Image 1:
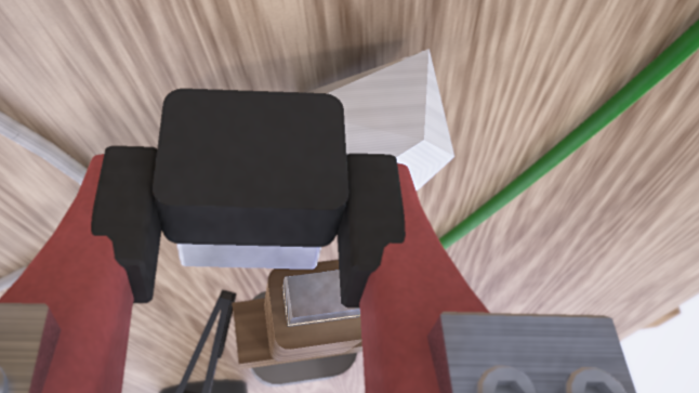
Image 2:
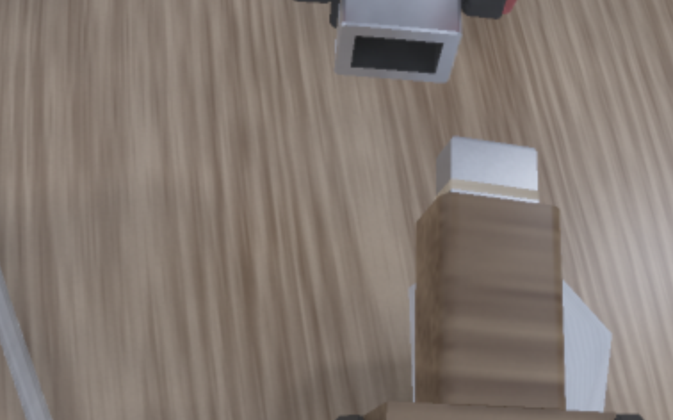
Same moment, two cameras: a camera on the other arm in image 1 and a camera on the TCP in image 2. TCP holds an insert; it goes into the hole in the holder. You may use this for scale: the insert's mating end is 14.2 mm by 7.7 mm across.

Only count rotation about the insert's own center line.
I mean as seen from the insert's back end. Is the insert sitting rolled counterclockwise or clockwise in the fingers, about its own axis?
clockwise
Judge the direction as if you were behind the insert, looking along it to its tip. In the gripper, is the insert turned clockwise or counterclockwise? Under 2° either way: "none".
clockwise
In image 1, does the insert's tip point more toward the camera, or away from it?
toward
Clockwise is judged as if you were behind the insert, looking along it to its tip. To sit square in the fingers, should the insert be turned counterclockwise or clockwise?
counterclockwise
